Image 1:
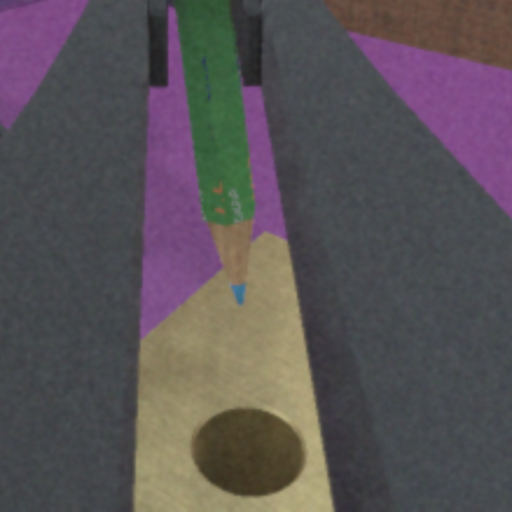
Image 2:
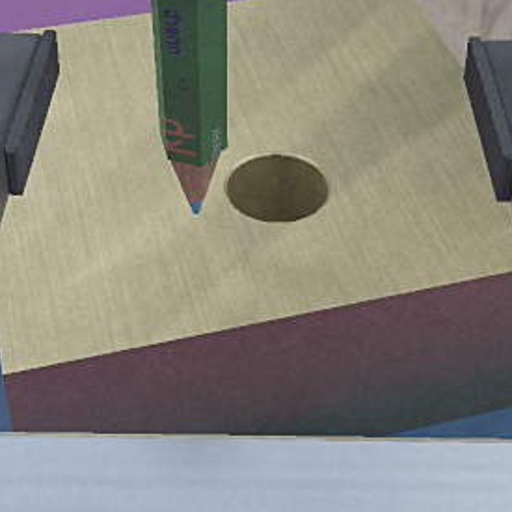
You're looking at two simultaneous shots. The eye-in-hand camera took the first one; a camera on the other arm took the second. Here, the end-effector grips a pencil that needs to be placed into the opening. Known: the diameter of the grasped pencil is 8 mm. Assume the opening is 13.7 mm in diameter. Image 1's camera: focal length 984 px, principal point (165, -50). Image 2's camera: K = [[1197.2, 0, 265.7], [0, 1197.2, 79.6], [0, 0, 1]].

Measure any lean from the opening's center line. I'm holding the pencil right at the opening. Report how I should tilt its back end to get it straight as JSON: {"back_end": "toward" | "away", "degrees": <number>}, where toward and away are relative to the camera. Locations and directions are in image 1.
{"back_end": "toward", "degrees": 8}
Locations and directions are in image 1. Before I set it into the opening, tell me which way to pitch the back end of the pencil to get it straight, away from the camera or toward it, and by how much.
Toward the camera by 8°
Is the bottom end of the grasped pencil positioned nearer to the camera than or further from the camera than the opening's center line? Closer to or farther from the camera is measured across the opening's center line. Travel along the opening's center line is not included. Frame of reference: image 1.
further
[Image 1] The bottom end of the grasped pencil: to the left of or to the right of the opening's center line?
left
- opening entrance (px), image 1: (248, 447)
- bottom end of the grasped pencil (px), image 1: (240, 303)
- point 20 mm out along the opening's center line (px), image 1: (251, 317)
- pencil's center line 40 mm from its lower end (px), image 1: (206, 26)
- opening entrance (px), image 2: (277, 185)
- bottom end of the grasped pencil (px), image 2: (196, 211)
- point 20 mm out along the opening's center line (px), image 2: (280, 65)
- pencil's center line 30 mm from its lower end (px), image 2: (189, 39)
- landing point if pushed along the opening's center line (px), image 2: (197, 258)
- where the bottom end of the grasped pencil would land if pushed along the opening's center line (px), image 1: (239, 349)
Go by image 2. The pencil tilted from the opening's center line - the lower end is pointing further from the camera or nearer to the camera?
further
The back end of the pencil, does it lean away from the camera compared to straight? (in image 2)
No
